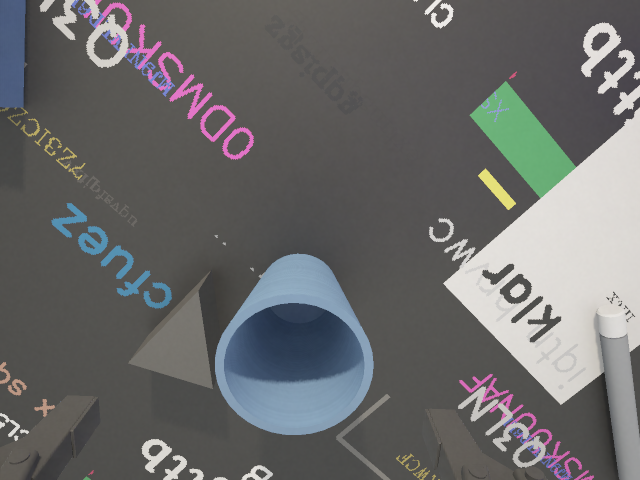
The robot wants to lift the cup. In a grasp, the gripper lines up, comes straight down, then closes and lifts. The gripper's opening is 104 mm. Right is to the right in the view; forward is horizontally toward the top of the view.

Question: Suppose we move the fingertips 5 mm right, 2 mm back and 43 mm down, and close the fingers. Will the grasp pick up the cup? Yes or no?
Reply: Yes
